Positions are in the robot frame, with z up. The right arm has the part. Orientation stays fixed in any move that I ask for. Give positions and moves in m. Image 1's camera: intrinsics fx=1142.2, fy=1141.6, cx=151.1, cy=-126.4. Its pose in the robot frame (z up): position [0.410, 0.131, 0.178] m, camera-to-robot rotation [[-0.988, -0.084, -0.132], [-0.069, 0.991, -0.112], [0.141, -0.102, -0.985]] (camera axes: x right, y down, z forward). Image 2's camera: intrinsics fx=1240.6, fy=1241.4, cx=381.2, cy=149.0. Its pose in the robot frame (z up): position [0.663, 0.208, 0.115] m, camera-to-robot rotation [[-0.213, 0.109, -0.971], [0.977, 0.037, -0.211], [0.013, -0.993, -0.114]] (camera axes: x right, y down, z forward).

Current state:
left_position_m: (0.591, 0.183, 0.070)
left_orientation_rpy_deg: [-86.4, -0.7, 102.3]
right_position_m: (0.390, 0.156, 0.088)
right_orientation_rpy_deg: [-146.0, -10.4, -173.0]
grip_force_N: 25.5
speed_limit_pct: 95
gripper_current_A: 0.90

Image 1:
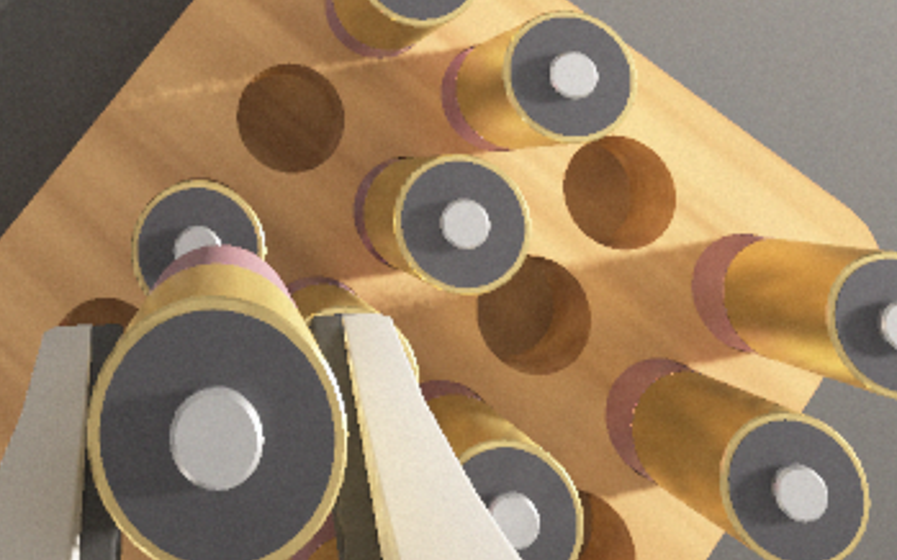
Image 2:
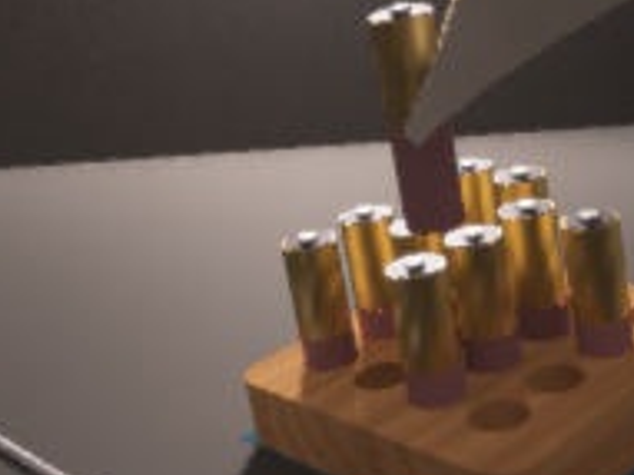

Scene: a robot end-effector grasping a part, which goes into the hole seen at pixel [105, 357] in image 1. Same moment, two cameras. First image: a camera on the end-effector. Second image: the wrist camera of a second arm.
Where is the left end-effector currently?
(0.591, 0.183, 0.070)
